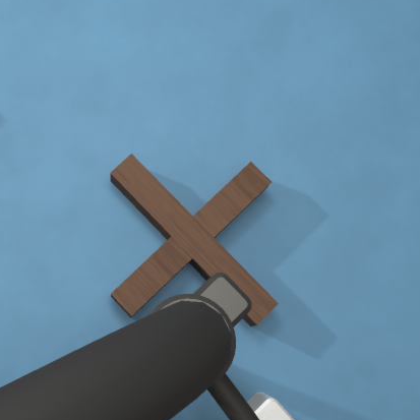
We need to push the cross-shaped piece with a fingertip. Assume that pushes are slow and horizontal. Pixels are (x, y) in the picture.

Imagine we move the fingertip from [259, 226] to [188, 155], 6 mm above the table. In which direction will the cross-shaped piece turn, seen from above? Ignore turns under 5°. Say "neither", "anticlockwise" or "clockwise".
anticlockwise
